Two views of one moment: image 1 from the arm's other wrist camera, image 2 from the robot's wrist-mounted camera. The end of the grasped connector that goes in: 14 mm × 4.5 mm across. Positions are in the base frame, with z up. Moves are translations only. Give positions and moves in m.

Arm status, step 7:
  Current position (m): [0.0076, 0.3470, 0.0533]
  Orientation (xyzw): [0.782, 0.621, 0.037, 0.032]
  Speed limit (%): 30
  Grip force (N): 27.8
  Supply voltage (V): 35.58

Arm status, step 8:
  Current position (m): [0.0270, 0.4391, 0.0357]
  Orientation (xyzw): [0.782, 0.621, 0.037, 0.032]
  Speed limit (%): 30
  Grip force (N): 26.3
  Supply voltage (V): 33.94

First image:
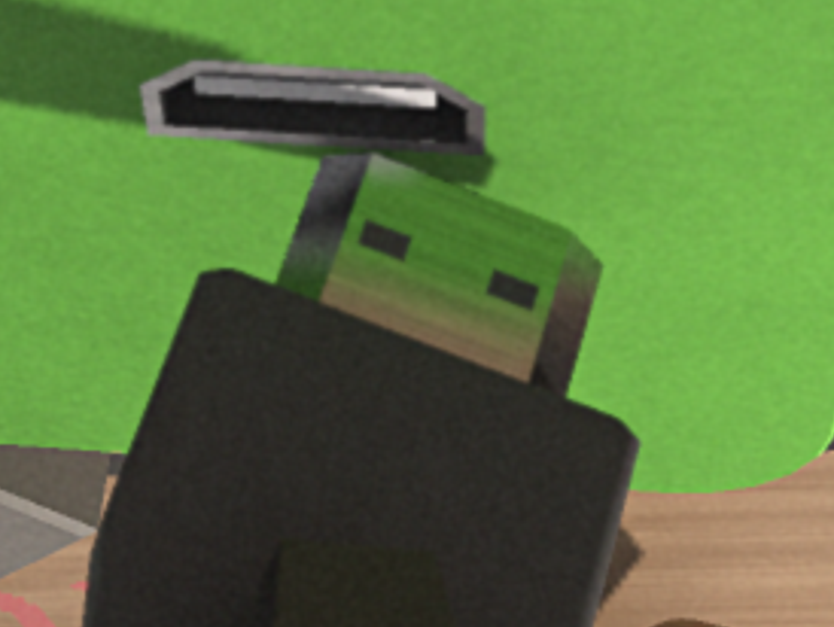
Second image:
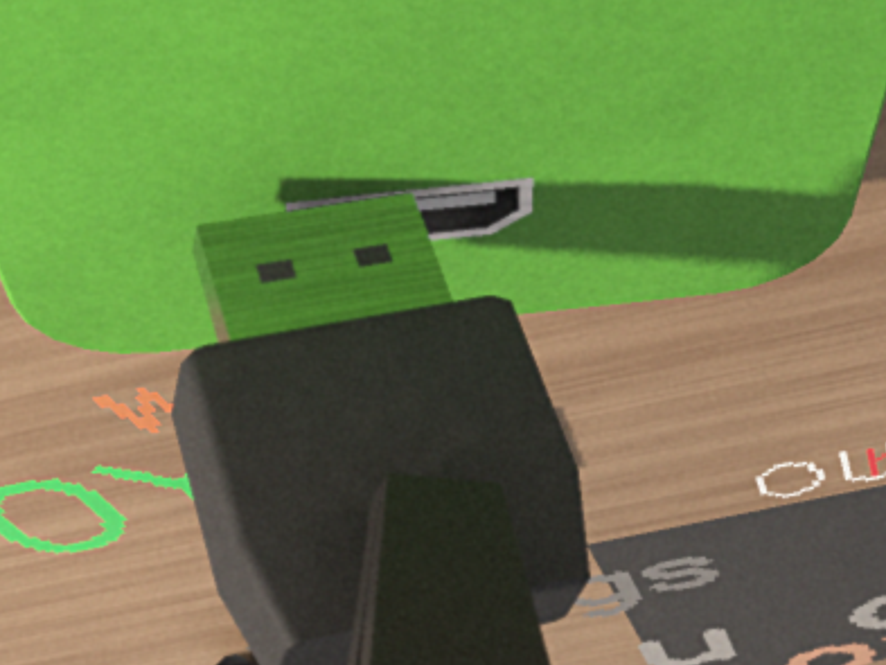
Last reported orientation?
[0.782, 0.621, 0.037, 0.032]

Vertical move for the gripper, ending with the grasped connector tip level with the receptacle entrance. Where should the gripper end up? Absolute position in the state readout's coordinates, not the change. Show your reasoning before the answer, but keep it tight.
Now at [0.0270, 0.4391, 0.0357]
Move by [0.0000, 0.0000, -0.0025]
x: 0.0270 + 0.0000 = 0.0270
y: 0.4391 + 0.0000 = 0.4391
z: 0.0357 - 0.0025 = 0.0332
=> [0.0270, 0.4391, 0.0332]

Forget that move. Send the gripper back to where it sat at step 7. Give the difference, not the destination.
[-0.0194, -0.0921, 0.0176]
